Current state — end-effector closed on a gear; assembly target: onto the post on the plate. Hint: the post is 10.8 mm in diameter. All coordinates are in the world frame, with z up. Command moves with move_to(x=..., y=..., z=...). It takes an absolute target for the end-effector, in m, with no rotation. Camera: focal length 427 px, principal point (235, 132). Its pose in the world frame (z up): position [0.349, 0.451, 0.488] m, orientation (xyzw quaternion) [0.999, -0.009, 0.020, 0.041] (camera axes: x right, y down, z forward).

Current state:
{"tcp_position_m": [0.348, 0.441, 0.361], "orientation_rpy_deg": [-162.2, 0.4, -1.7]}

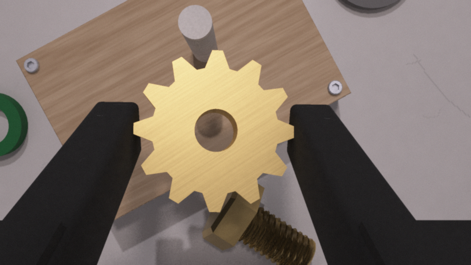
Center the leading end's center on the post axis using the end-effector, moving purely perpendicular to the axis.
move_to(x=0.342, y=0.476, z=0.359)
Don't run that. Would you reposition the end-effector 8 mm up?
move_to(x=0.348, y=0.441, z=0.369)
